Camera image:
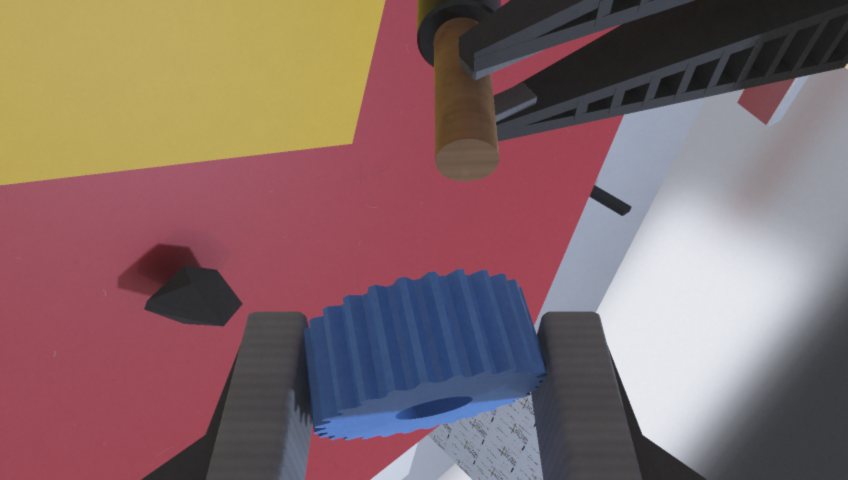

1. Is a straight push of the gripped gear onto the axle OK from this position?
No. Swing the gripped gear's back end 12 degrees to the left and 6 degrees toward the viewer, pivoting on its leading end. Move the gripped gear 8.8 mm to the right and 5.0 mm toward the viewer. Then guide it straight on.

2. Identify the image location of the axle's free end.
(467, 161)

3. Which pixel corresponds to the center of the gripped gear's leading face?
(414, 319)

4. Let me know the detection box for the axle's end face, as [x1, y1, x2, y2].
[435, 139, 499, 181]

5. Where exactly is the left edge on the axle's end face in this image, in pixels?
(435, 162)

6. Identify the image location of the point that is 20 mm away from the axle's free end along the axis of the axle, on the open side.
(472, 263)

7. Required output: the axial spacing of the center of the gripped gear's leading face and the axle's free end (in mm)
26.5 mm

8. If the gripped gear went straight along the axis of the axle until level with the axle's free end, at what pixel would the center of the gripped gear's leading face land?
(416, 181)
